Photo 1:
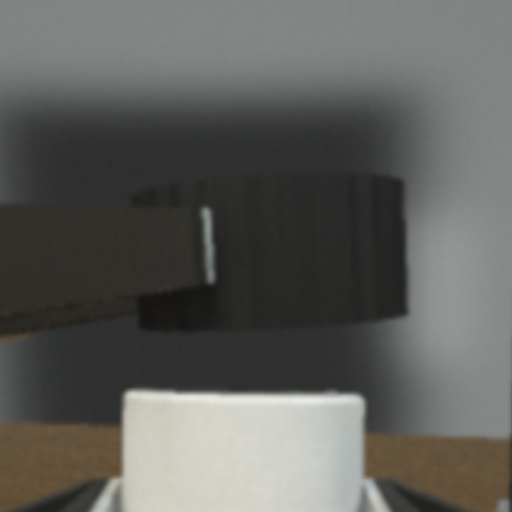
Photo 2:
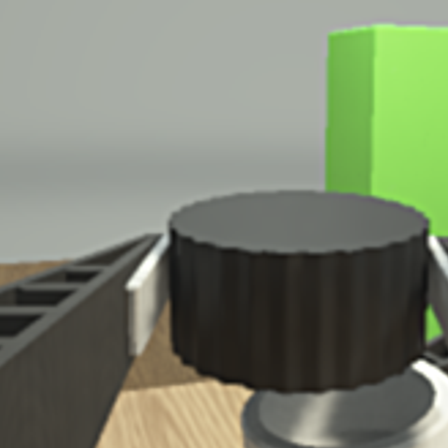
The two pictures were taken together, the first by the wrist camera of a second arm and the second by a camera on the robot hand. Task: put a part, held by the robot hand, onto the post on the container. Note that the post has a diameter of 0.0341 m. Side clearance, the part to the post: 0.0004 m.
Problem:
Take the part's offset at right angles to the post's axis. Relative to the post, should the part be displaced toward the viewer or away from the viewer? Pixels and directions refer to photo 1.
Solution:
Toward the viewer
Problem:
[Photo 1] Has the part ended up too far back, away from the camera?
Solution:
Yes
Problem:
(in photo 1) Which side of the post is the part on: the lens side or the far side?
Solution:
the far side
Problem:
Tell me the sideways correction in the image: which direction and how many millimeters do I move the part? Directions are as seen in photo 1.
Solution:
Left, 4.0 mm
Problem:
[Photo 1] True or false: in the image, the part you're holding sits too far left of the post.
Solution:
False
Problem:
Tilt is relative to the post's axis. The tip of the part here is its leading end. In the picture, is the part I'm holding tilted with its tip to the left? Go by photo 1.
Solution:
No
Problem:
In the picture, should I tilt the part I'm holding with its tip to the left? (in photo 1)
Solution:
Yes
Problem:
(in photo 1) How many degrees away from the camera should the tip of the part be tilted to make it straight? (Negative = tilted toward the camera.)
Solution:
-7°
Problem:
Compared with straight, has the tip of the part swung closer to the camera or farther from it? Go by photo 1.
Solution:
farther
